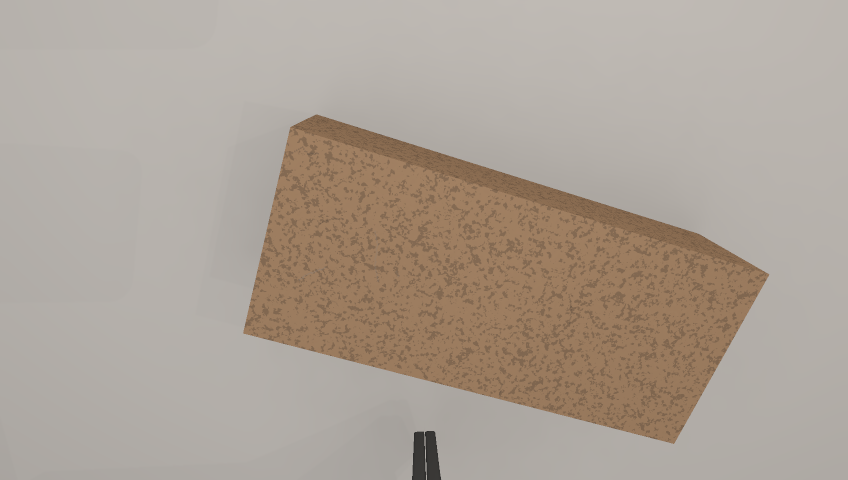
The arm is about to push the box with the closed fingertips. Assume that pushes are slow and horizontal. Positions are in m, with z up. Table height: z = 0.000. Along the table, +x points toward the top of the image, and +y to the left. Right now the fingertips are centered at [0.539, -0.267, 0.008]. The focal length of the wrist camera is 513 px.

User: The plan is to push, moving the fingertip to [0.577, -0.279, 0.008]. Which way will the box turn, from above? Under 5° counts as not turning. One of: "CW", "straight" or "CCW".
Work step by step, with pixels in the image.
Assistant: The push goes from [425, 445] to [481, 291].
In the image, it goes mostly up.
The center of mass is at [494, 278]. Projected to the push's height, it's at [491, 270].
The push's line passes through the center of mass.
Pushing up, through the center of mass, slides it with almost no turn.
Answer: straight
